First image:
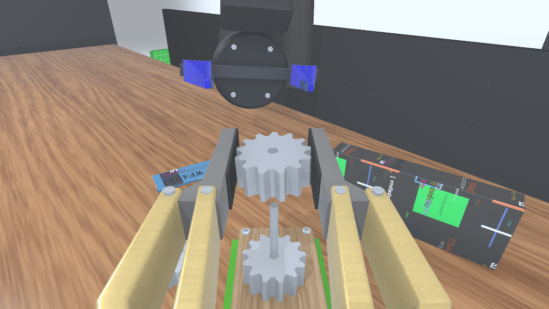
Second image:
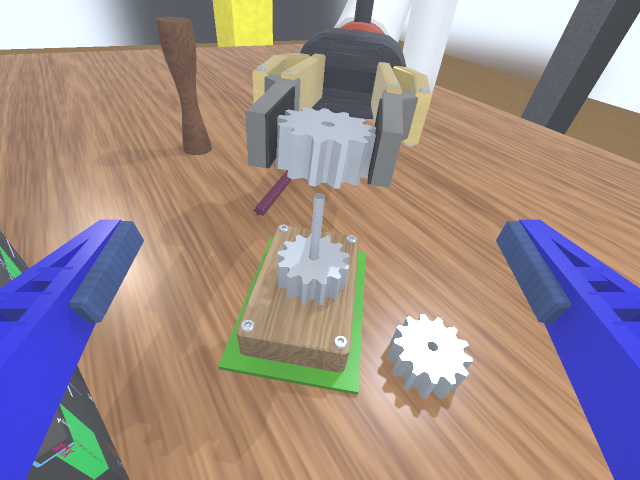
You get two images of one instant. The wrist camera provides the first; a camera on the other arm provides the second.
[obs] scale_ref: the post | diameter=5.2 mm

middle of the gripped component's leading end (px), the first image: (274, 177)
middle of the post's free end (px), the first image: (274, 204)
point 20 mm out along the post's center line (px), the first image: (274, 176)
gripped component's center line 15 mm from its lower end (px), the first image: (273, 155)
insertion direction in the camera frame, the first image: [0.00, 0.88, 0.48]
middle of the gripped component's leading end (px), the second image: (322, 164)
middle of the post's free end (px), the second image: (319, 195)
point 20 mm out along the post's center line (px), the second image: (323, 158)
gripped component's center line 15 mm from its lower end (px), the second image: (326, 131)
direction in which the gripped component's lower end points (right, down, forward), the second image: [-0.13, 0.78, 0.62]
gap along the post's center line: 18 mm
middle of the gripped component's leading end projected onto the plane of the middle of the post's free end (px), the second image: (318, 198)
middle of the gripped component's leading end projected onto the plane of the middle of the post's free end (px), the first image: (274, 202)
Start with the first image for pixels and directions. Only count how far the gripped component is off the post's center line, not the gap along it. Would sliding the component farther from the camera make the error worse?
Yes
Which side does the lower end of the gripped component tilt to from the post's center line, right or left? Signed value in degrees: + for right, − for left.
2
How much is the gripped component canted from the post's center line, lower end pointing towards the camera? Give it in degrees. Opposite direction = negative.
-4
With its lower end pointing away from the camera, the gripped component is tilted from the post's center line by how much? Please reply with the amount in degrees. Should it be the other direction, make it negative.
4
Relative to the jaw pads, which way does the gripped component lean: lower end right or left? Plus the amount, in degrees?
right, 2°
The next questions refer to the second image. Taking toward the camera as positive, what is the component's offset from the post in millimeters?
2 mm
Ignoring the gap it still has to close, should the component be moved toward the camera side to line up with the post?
No
